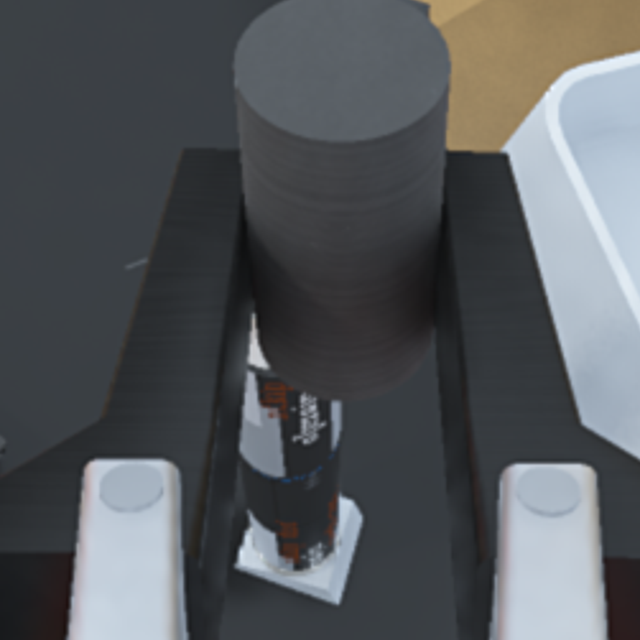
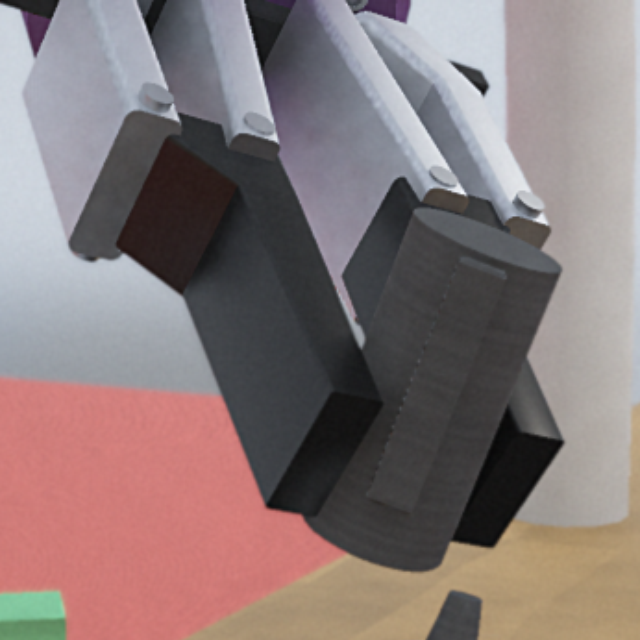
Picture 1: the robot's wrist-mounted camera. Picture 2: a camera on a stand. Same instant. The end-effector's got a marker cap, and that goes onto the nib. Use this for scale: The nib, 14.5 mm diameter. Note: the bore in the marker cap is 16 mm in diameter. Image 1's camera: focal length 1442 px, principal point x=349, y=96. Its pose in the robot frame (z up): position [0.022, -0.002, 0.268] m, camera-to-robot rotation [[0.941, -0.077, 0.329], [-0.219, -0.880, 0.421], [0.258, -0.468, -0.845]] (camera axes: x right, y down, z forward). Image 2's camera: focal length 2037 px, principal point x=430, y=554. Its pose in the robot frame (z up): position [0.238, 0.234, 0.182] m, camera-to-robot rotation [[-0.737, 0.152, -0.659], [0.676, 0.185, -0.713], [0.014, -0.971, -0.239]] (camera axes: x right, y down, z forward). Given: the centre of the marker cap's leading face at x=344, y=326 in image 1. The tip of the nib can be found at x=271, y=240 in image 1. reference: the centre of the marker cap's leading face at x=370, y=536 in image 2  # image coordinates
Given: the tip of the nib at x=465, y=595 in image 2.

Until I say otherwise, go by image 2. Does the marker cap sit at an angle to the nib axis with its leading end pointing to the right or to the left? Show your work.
Leading end at x=370, y=536
30 mm back along its center line: x=455, y=322
If it were straight, that would be at x=433, y=309
The difference has a component of 25.4 px to the right
At about 8.04 px/mm, that's 25.4 / 8.04 = 3.2 mm
Its back end leans asin(3.2 / 30) = 6° that way, so its leading end points to the left
Answer: Left

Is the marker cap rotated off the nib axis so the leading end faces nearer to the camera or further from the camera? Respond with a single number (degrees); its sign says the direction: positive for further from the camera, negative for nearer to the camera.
9

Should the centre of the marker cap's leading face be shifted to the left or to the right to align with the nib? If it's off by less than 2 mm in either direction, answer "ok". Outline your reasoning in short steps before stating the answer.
Leading end at x=370, y=536, nib at x=465, y=595
Gap along the axis ≈ 3.0 mm
Pushed straight on, it lands at x=364, y=558
Its miss has a component of 107.6 px to the left
Scale that way ≈ 7.88 px/mm
Offset = 107.6 / 7.88 = 13.7 mm
Answer: Right

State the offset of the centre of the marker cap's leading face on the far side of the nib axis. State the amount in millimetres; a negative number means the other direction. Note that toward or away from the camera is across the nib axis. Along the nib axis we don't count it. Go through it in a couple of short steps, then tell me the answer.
Image 2: leading end at x=370, y=536, nib at x=465, y=595
Image 1: leading end at x=344, y=326, nib at x=271, y=240
Let g be the gap along the axis, d the offset away from image 2's camera, and s the offset to the right in image 2
s ≈ -13.7 mm
In image 2 it looks 3.9 mm out along the axis: 0.98 g + 0.19 d + 0.01 s = 3.9
In image 1 it looks -10.1 mm out along the axis: 0.46 g - 0.7 d + 0.54 s = -10.1
Solving: g = 3.0 mm, d = 5.8 mm
Answer: 5.8
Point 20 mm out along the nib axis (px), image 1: x=263, y=151
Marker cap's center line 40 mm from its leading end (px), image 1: x=342, y=69
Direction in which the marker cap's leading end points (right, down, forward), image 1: [0.00, 0.69, 0.72]
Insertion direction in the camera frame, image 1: [-0.01, 0.55, 0.84]
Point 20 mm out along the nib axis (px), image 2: x=509, y=443
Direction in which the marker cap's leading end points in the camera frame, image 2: [-0.36, 0.88, 0.32]
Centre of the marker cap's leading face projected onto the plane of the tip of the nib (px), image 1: x=344, y=337
